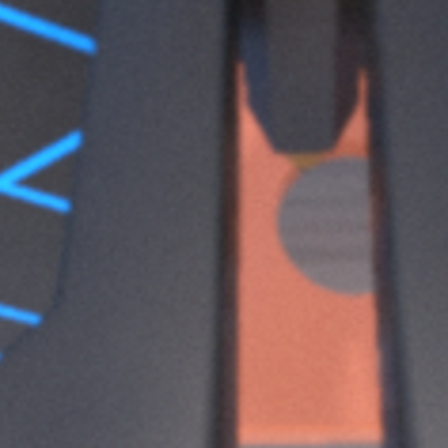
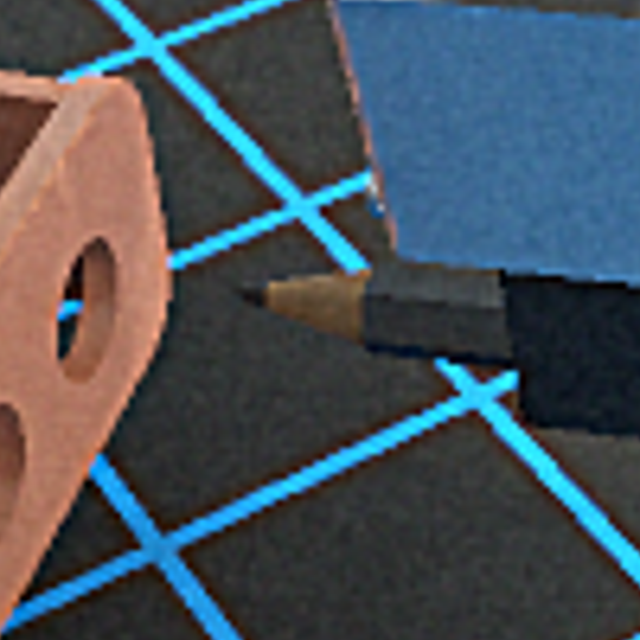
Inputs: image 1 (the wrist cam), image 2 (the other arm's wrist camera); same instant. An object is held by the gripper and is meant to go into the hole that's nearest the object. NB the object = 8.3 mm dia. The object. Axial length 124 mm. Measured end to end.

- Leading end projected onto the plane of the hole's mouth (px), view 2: (105, 271)
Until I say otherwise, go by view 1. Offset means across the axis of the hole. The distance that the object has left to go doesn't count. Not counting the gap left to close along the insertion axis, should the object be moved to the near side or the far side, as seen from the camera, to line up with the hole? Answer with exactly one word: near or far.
far
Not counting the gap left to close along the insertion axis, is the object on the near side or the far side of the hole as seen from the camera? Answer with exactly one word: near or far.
near
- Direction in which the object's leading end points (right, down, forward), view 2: [-0.97, -0.11, 0.24]
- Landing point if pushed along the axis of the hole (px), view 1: (303, 228)
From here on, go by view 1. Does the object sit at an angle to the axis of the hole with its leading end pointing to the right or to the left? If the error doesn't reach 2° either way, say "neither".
neither
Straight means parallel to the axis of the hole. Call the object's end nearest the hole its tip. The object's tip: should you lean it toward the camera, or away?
toward
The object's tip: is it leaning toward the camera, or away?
away
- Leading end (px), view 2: (235, 292)
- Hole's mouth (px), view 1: (352, 214)
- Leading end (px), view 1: (304, 168)
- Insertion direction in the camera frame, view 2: [-0.97, -0.16, 0.21]
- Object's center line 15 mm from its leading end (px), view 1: (302, 93)
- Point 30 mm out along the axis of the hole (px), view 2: (411, 365)
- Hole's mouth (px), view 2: (89, 311)
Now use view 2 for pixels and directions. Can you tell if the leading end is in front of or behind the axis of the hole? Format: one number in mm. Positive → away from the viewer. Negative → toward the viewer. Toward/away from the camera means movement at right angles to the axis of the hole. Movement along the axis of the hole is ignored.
+2.2
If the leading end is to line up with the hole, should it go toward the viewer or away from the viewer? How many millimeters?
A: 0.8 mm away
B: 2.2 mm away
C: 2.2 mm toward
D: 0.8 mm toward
C
